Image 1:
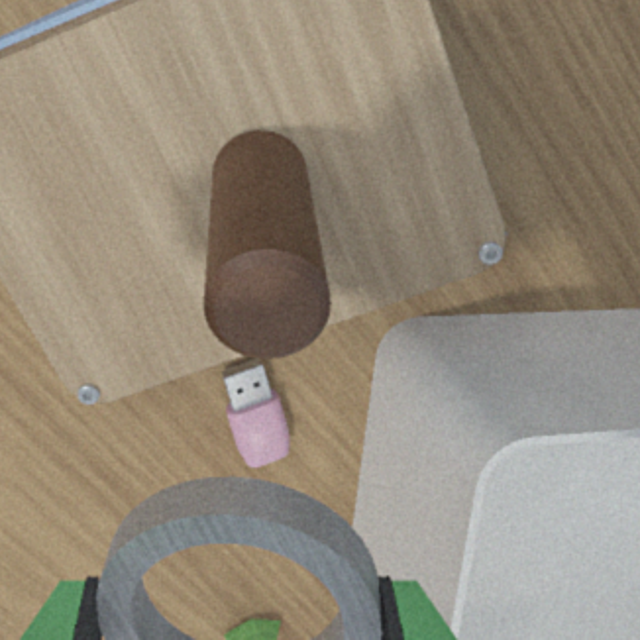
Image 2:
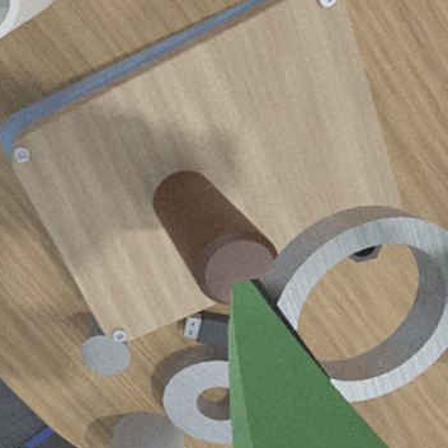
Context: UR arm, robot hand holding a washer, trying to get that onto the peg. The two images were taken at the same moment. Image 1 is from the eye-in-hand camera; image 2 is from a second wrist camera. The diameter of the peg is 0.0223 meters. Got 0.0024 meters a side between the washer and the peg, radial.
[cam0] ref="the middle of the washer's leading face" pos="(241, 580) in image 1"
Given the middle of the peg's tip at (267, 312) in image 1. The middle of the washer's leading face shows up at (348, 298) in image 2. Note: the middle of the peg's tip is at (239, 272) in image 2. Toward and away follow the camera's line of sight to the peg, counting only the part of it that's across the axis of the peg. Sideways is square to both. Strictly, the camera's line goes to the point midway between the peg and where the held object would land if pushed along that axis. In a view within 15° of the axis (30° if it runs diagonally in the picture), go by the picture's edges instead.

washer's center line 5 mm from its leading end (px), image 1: (237, 613)
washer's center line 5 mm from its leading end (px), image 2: (365, 311)
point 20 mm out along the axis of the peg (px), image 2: (269, 310)
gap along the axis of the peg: 42.2 mm
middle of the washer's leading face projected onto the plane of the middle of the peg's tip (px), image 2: (261, 218)
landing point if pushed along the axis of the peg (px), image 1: (240, 383)
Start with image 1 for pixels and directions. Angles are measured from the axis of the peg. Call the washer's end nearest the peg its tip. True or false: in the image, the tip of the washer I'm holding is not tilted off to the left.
True
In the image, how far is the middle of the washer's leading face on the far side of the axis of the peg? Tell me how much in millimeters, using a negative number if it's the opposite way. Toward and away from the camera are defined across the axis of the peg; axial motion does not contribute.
14.8
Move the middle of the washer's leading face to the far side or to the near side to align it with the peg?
near side
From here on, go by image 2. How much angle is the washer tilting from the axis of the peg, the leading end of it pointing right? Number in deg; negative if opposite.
-5
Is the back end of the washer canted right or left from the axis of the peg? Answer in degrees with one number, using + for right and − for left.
5
